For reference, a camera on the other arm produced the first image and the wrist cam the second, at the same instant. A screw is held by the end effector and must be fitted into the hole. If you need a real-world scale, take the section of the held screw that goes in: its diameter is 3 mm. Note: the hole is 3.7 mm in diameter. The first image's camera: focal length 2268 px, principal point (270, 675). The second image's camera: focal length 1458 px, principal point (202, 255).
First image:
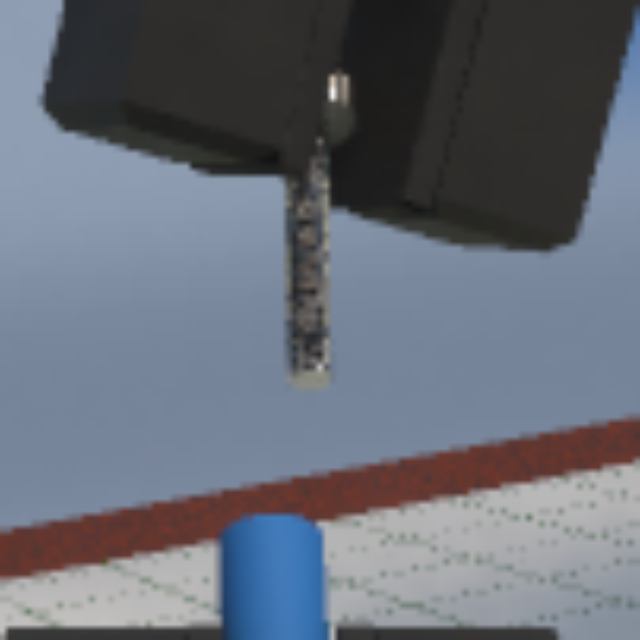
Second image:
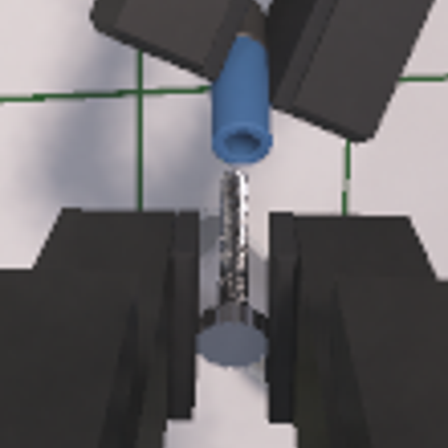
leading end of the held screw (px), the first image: (309, 380)
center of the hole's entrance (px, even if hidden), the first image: (270, 533)
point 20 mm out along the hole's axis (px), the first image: (258, 269)
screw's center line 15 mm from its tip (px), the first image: (306, 188)
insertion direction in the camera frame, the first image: [0.04, 0.93, -0.36]
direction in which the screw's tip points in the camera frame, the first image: [0.01, 0.93, -0.38]
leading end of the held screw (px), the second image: (235, 178)
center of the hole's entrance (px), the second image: (242, 146)
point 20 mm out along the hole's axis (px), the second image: (247, 279)
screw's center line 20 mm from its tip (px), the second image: (232, 323)
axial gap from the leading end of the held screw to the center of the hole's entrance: 9.4 mm
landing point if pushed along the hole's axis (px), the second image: (233, 118)
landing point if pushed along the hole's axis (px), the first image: (316, 510)
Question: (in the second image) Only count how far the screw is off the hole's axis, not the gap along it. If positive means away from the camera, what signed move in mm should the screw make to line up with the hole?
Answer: +4.3 mm
